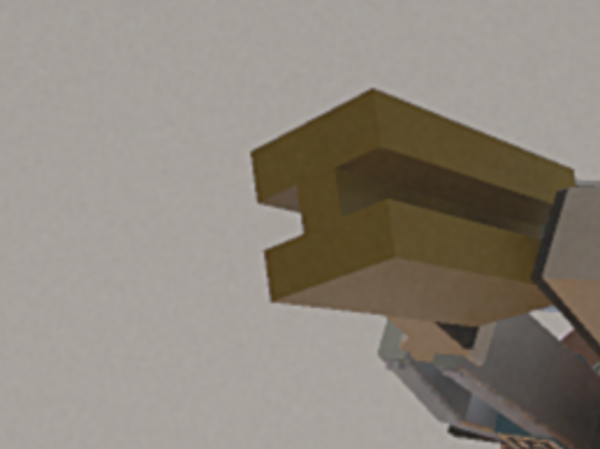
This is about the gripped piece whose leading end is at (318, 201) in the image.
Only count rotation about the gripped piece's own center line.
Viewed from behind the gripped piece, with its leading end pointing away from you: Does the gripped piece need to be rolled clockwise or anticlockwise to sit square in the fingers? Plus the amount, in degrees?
16° anticlockwise
